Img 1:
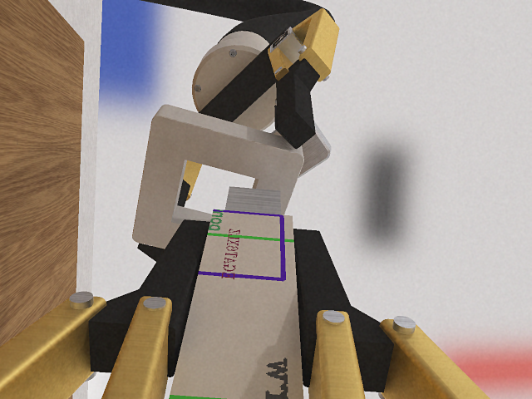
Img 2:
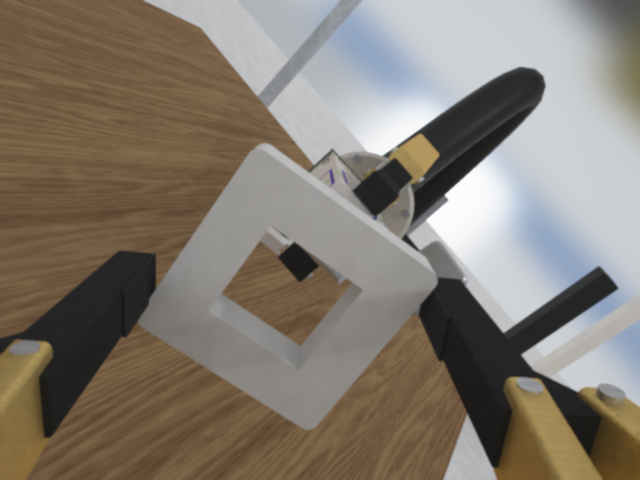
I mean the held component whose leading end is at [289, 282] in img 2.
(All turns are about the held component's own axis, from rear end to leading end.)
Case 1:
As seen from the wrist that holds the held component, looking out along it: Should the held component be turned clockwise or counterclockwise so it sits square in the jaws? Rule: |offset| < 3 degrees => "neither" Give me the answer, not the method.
Counterclockwise
